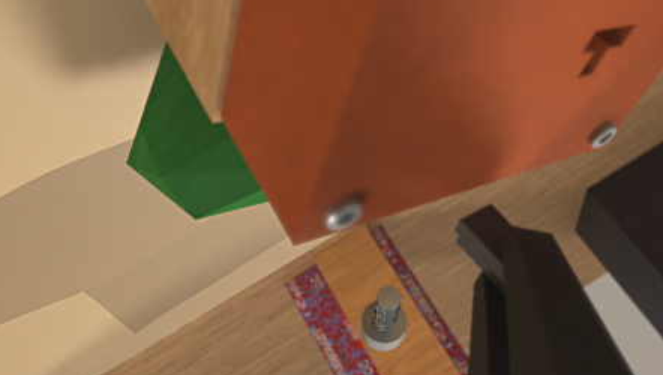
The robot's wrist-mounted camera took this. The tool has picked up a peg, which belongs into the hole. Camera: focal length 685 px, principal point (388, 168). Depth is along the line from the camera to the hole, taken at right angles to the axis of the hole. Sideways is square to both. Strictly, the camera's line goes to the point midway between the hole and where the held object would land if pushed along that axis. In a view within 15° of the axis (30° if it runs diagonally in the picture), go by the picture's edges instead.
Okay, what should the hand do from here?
Tilt the peg's tail end 6 degrees to the left and 4 degrees nearer to the camera, pivoting on its tip. Shift the peg 3.16 cm to the right and 1.84 cm nearer to the camera. Then guide it straight in.
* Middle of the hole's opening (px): (600, 52)
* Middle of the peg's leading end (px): (466, 224)
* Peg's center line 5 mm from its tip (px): (487, 246)
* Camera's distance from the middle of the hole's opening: 9.9 cm
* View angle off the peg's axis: 73 degrees
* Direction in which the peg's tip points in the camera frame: [-0.62, -0.67, 0.41]
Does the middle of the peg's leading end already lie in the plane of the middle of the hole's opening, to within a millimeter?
Yes
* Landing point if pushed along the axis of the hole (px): (464, 221)
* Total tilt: 7 degrees
